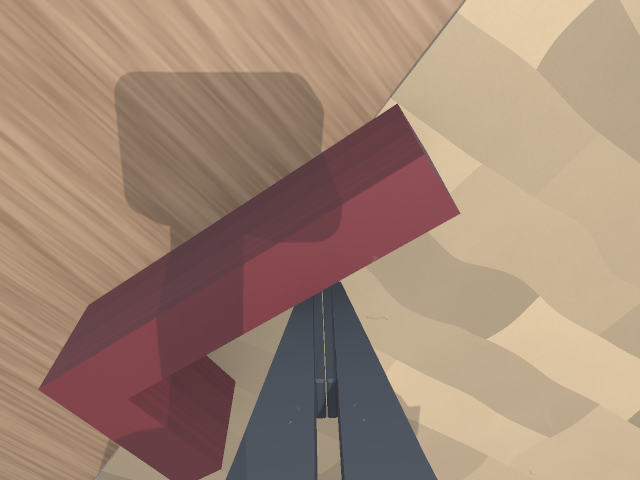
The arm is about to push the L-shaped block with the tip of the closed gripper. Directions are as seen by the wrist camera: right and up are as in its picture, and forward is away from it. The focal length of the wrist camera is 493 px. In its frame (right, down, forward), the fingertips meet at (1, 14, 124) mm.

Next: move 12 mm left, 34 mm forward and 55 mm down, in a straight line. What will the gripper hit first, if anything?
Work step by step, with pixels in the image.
Path of the gripper's tip: (322, 296) to (284, 455)
Height above the table: 19 mm to 19 mm
Nothing is in the way.
Answer: Nothing

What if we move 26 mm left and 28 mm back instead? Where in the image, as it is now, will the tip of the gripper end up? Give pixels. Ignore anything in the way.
(192, 313)

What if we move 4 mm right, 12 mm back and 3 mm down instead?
(340, 315)
